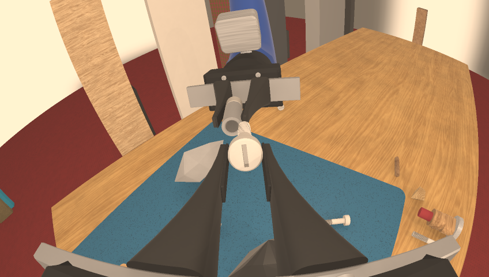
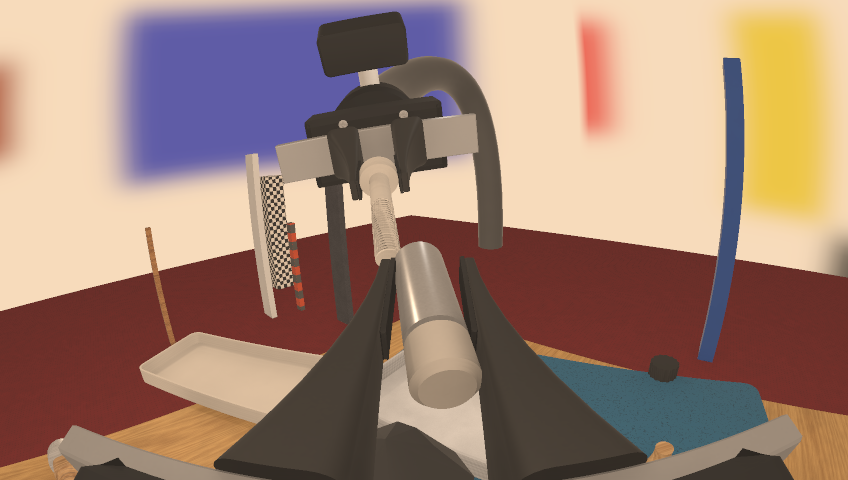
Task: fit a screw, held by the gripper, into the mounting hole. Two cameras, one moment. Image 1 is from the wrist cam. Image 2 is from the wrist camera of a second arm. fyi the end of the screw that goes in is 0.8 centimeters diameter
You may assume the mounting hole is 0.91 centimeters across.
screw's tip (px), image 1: (244, 126)
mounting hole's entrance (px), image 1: (232, 126)
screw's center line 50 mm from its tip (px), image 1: (245, 152)
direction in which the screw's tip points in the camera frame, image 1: [-0.01, -0.28, 0.96]
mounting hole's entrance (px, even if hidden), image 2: (418, 263)
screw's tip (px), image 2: (388, 259)
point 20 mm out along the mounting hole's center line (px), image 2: (411, 234)
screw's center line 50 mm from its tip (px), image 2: (378, 176)
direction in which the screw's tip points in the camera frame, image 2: [0.15, 0.61, -0.78]
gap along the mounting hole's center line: 3.1 mm
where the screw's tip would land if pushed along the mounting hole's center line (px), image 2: (389, 264)
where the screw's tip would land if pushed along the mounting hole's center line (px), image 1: (244, 124)

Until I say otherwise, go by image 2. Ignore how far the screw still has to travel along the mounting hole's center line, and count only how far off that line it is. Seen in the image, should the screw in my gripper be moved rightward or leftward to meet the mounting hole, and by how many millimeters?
Rightward, 8.3 mm

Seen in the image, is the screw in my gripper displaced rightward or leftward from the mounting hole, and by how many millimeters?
Leftward, 8.3 mm

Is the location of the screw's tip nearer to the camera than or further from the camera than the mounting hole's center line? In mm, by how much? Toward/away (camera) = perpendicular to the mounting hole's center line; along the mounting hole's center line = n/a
nearer, 1.2 mm

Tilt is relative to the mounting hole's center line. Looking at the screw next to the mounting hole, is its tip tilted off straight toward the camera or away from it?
Its tip is tilted off away from the camera.
